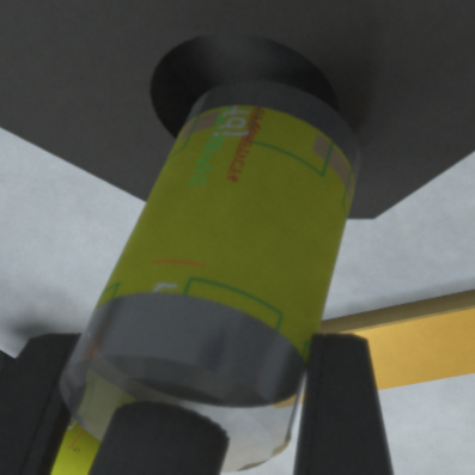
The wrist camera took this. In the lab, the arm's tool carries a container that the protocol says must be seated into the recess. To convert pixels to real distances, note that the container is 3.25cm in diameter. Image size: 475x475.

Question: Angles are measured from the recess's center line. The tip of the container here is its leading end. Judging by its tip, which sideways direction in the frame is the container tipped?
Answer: Right
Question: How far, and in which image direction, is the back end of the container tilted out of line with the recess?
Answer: 6.3° to the left
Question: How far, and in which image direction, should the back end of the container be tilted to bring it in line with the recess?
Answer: 6.3° to the right
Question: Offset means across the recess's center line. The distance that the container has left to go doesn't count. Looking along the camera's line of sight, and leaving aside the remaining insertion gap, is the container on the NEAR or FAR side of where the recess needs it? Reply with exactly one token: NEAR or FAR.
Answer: FAR
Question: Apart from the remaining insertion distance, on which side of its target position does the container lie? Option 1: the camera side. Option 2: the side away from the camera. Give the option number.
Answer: 2
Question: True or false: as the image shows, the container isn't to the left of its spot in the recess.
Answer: True
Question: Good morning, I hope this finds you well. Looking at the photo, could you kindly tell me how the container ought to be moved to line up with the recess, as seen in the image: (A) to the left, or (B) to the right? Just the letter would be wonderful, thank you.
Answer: A
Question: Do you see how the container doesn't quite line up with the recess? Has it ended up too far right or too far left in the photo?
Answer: It's ended up too far right.
